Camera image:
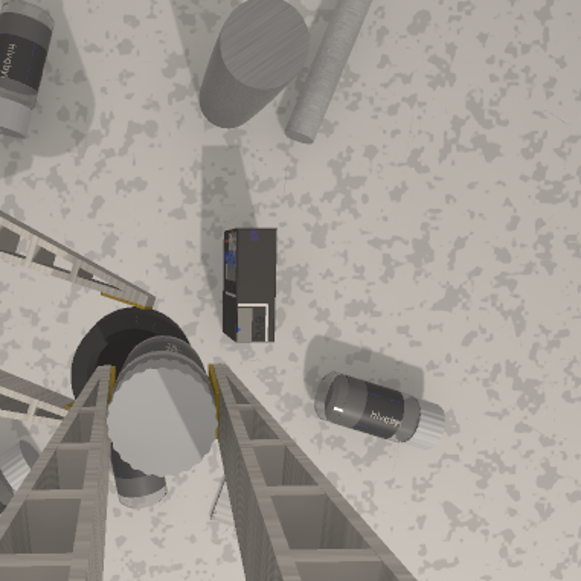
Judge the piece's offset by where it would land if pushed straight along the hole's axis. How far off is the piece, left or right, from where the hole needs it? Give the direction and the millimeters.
8.5 mm right
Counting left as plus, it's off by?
-8.5 mm
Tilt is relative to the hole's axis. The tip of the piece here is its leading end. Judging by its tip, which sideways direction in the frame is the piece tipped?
Right
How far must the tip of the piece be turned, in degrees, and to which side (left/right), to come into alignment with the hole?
2.1 degrees, left
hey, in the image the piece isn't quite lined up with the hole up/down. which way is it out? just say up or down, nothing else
up
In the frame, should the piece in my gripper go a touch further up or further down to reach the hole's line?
down
